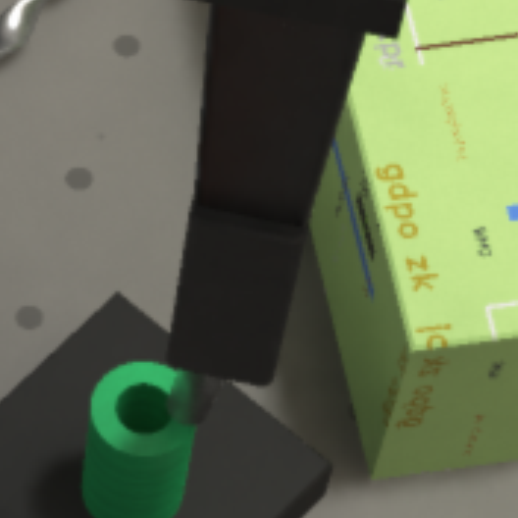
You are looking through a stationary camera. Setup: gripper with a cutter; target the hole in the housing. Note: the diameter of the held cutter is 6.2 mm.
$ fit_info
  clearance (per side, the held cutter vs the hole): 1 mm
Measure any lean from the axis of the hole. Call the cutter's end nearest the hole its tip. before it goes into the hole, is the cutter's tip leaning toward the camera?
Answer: no
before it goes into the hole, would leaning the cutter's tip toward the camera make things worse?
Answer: no
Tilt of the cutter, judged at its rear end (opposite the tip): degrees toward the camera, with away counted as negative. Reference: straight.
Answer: 12°
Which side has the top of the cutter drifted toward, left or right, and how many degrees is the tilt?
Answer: Right, 3°
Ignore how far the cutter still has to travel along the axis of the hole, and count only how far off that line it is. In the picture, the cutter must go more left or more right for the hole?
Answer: More left
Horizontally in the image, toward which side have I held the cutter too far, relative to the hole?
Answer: The right.
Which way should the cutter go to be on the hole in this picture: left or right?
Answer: left
